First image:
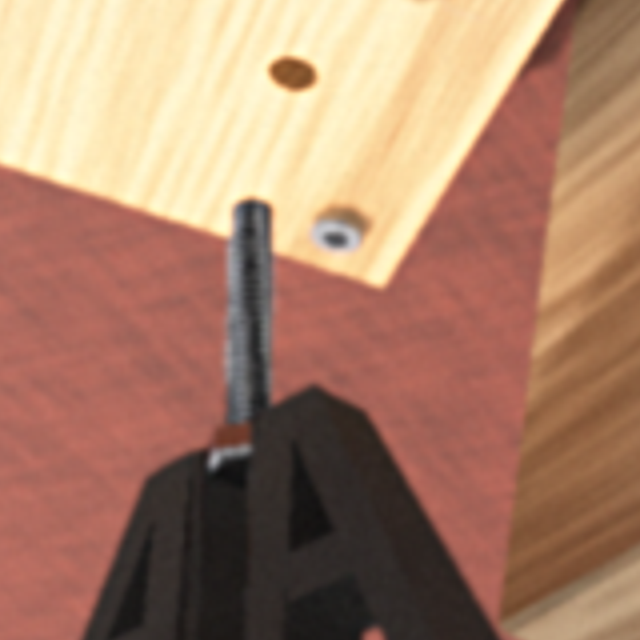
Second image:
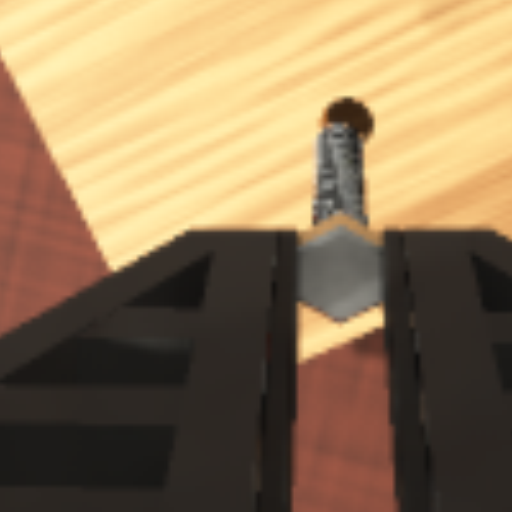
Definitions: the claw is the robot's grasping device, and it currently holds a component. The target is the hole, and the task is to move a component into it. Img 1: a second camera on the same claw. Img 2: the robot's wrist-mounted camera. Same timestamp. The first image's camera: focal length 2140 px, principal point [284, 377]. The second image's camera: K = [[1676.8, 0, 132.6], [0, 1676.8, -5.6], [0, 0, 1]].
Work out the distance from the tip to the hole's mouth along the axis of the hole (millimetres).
13.5 mm

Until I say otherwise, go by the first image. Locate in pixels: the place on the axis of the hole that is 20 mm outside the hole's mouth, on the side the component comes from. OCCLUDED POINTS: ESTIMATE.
[242, 301]

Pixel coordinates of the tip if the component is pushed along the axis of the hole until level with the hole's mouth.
[285, 58]

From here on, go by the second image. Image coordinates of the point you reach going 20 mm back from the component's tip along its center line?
[340, 277]

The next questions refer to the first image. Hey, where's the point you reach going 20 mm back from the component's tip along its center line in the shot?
[247, 470]

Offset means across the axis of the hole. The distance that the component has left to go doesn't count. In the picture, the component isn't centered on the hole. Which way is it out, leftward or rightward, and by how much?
Leftward, 0.7 mm

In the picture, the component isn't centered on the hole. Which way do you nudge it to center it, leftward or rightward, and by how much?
Rightward, 0.7 mm

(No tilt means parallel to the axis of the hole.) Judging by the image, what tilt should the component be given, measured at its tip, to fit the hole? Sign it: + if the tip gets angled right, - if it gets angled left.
9°

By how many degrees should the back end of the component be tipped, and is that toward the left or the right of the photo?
9°, toward the left.

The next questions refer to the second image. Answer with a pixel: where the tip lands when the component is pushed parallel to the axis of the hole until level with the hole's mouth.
[357, 104]

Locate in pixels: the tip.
[338, 144]

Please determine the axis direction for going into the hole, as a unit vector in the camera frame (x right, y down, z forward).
[0.21, -0.12, 0.97]

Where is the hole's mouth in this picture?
[347, 124]

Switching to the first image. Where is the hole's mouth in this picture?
[293, 74]

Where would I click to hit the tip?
[252, 208]

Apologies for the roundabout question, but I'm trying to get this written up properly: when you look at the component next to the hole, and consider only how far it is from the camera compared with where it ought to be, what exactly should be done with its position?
Move it farther from the camera

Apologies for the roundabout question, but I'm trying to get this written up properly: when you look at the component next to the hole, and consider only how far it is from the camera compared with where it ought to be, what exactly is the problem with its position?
It's too close to the camera

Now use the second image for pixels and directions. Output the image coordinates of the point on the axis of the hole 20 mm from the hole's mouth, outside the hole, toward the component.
[315, 190]
